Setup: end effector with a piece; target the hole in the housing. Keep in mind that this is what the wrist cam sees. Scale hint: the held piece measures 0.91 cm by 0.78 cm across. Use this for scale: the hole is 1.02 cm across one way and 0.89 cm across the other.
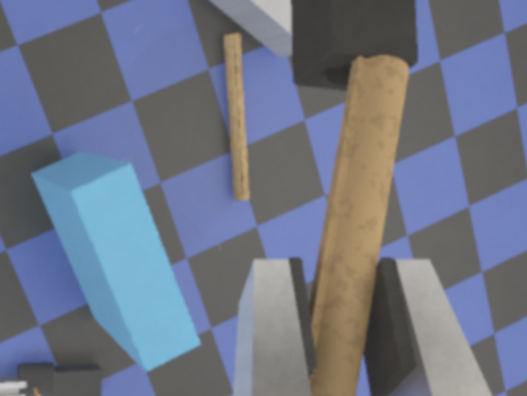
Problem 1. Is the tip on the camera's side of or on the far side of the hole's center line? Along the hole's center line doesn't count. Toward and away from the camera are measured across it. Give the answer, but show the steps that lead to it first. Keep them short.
Tip at (383, 68), hole at (353, 74)
Gap along the axis ≈ 1.4 mm
Pushed straight in, it lands at (383, 60)
Its miss has a component of 10.2 px towards the camera
Scale that way ≈ 2.46 px/mm
Offset = 10.2 / 2.46 = 4.1 mm
Final answer: Camera's side
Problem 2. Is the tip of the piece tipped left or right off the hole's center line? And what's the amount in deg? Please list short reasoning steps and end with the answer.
Tip at (383, 68)
50 mm back along its center line: (333, 364)
If it were straight, that would be at (395, 375)
The difference has a component of 60.7 px left
At about 6.87 px/mm, that's 60.7 / 6.87 = 8.8 mm
Its tail end leans asin(8.8 / 50) = 10° that way, so its tip points right
Final answer: 10° right
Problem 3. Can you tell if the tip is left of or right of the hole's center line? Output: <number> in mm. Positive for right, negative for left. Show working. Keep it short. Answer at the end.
Tip at (383, 68), hole at (353, 74)
Gap along the axis ≈ 1.4 mm
Pushed straight in, it lands at (383, 60)
Its miss has a component of 30.5 px right
Scale that way ≈ 6.37 px/mm
Offset = 30.5 / 6.37 = 4.8 mm
Final answer: 4.8
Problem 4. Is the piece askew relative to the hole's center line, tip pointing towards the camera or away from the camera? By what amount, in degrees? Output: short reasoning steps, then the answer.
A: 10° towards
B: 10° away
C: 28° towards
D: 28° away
If it were straight, the piece would be seen about 67° from end-on
It's seen about 57° from end-on
Its tail end leans 67 - 57 = 10° towards the camera, so its tip points away from the camera
Final answer: B
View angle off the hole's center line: 67°
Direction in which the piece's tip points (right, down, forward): [0.22, -0.95, 0.20]
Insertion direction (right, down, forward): [0.00, -1.00, 0.10]
